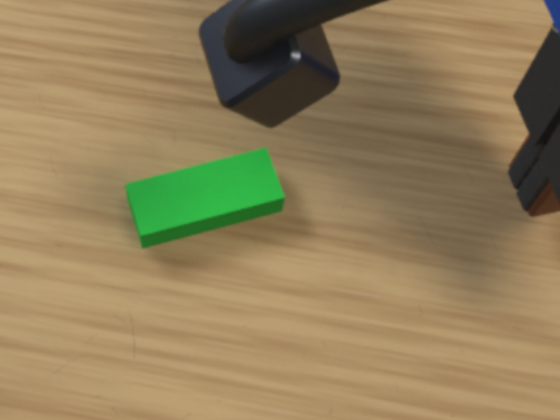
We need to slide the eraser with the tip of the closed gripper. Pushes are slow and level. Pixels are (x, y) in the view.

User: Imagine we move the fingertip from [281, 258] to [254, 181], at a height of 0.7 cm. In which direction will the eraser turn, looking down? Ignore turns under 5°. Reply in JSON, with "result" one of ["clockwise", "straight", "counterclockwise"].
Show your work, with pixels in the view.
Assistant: In the view, it goes mostly up.
The center of mass is at [204, 197].
The push's line passes right of the center of mass.
Pushing up, right of the center of mass, turns it counterclockwise.
Answer: {"result": "counterclockwise"}
